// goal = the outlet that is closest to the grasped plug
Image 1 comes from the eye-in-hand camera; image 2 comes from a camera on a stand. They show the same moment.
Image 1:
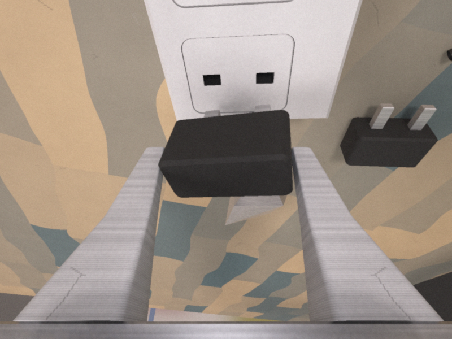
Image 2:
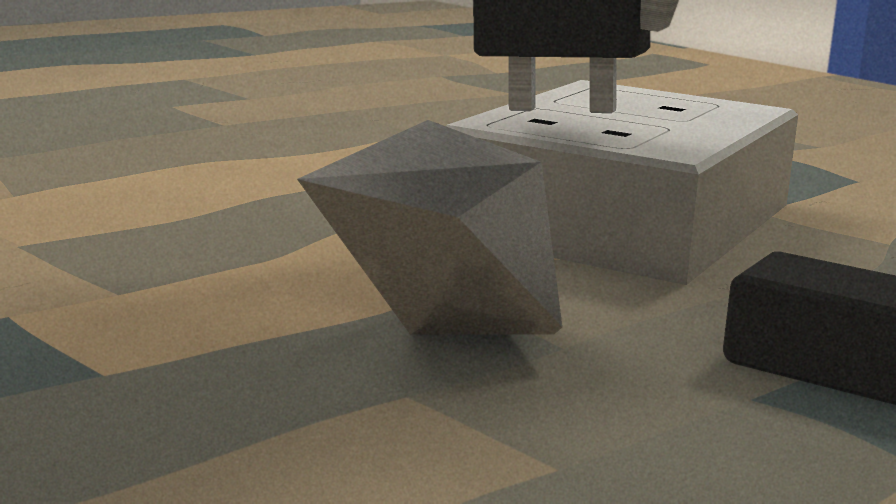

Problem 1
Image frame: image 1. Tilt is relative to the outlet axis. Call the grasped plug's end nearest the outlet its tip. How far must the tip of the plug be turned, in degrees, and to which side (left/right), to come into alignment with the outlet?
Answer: 5 degrees, left
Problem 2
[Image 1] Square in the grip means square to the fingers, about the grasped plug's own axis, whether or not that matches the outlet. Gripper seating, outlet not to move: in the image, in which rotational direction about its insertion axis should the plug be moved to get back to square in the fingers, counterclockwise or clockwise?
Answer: Clockwise
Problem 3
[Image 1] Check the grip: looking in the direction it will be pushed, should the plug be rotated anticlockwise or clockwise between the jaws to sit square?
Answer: It should be rotated clockwise between the jaws.
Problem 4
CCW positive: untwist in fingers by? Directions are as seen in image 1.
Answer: -13°
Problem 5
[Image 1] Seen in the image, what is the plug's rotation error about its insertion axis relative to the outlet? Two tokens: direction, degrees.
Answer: anticlockwise 9
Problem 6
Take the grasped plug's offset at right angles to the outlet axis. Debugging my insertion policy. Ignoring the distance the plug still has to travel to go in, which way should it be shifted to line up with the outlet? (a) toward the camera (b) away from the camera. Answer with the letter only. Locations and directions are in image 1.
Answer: a
